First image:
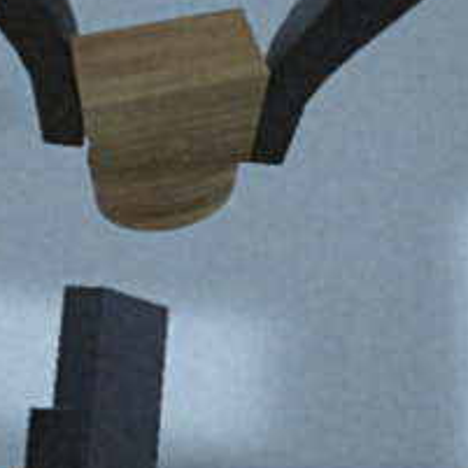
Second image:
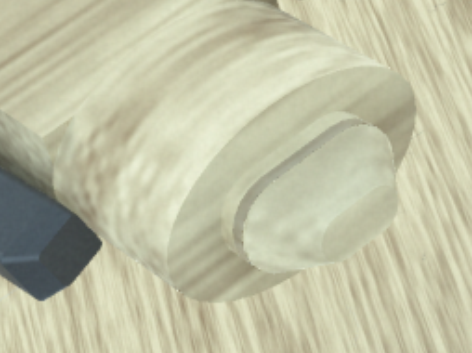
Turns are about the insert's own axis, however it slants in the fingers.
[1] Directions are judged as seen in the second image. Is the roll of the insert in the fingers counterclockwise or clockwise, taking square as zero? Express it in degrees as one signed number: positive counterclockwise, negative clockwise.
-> -18
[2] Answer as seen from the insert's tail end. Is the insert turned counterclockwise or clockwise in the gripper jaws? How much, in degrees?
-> Counterclockwise, 18°
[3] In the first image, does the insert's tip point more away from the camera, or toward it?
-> Away
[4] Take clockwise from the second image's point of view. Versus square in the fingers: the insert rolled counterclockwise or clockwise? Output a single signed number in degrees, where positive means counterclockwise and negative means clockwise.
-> -18
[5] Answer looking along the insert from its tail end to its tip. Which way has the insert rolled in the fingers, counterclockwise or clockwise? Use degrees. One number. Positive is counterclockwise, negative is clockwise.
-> 18
